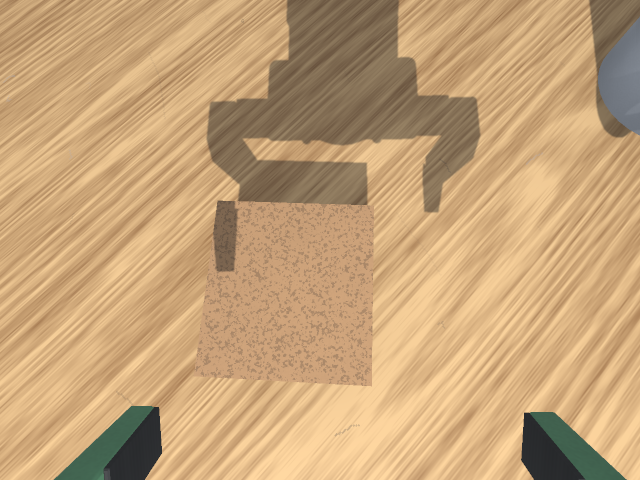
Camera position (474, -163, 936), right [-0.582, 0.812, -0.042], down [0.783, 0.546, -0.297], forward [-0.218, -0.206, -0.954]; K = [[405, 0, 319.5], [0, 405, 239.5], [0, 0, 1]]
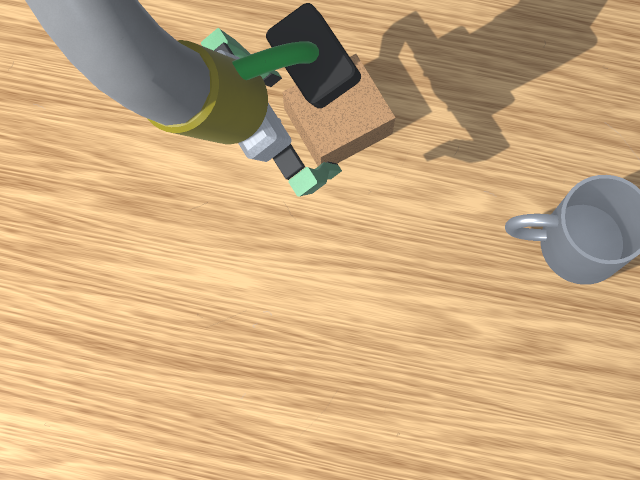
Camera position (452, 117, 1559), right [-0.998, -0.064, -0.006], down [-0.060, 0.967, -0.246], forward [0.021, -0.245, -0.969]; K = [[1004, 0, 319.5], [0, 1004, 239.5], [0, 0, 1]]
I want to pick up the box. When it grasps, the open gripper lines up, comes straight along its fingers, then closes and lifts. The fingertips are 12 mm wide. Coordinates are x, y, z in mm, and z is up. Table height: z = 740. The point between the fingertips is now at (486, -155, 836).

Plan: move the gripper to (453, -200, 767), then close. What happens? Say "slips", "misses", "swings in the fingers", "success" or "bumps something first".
success

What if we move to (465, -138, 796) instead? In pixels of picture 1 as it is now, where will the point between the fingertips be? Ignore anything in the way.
(419, 390)

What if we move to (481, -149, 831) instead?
(371, 426)

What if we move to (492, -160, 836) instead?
(302, 444)

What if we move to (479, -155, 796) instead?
(350, 394)
